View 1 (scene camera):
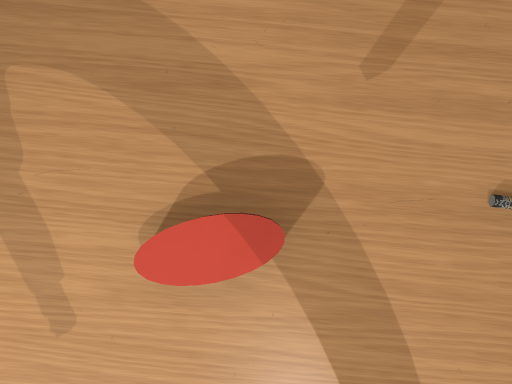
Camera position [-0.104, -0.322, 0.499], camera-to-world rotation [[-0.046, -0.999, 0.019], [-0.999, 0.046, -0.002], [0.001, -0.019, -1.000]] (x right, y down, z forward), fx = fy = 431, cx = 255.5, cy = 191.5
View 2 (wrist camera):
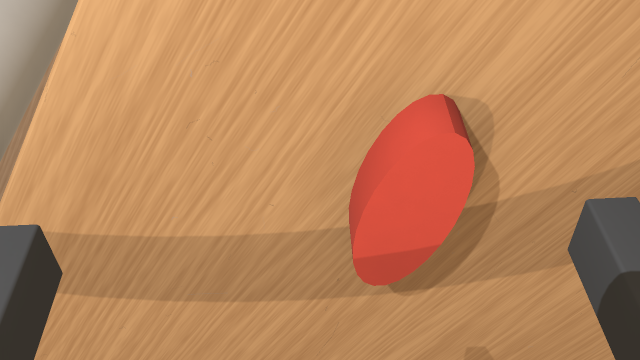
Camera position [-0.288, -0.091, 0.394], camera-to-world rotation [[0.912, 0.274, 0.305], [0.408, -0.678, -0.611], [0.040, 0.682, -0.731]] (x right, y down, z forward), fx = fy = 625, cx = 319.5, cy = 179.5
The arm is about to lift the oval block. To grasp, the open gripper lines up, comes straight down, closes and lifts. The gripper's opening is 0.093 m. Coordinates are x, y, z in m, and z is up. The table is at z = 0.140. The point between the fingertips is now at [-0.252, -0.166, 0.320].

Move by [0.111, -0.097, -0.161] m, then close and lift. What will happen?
It's held firmly, and lifts cleanly.

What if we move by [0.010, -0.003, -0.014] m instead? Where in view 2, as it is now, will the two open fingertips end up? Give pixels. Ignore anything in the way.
[121, 218] and [581, 197]
